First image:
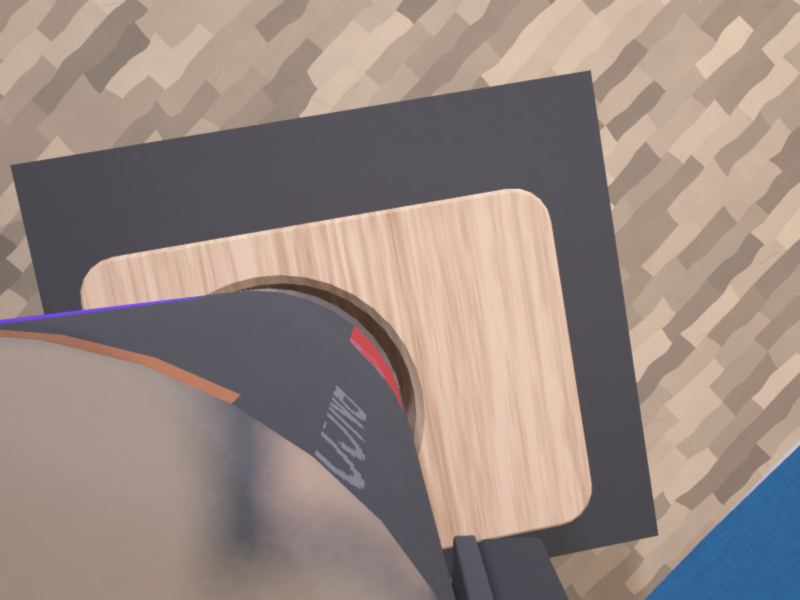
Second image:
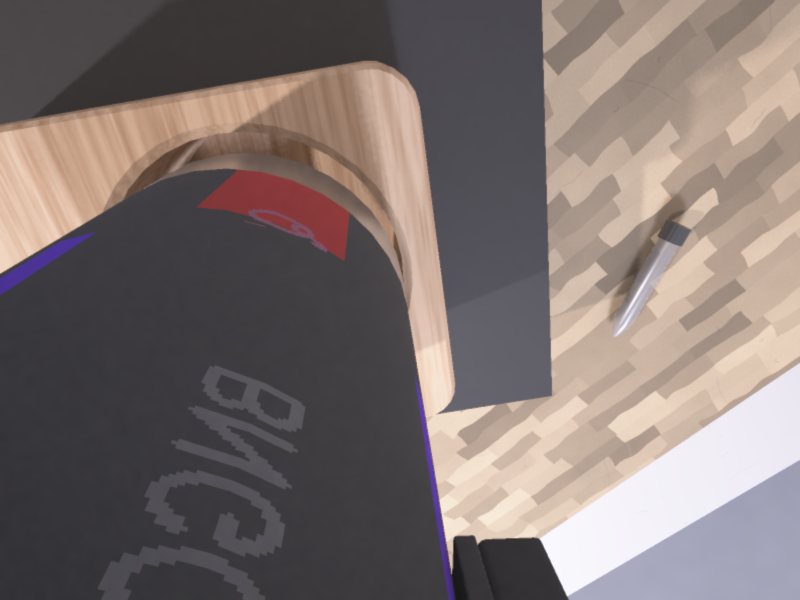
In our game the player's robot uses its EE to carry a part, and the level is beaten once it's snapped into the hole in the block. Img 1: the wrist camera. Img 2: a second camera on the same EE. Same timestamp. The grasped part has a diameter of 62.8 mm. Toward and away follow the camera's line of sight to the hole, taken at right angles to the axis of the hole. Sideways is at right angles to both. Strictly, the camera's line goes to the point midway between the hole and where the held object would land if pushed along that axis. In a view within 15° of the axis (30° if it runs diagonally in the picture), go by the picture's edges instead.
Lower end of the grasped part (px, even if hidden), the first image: (272, 419)
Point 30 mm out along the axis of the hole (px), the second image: (227, 352)
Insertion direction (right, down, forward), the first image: [-0.05, -0.06, 1.00]

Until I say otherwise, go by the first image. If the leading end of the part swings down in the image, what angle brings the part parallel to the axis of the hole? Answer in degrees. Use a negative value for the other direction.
0
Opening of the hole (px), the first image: (282, 418)
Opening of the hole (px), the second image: (259, 285)
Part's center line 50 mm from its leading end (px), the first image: (206, 516)
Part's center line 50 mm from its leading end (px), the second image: (198, 447)

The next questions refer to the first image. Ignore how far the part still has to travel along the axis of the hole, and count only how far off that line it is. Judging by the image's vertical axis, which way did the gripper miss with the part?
Up

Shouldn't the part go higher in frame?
No
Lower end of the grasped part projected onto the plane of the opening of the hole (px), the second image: (266, 288)
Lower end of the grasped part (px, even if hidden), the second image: (263, 295)
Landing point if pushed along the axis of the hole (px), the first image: (275, 415)
